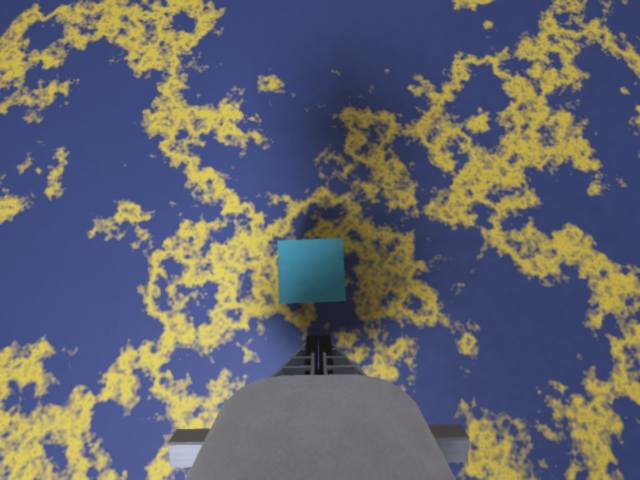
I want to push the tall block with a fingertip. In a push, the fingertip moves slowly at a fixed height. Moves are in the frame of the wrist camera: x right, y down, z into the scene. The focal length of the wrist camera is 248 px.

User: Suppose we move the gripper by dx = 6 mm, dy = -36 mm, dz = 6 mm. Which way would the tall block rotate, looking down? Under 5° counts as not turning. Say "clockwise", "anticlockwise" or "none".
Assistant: anticlockwise
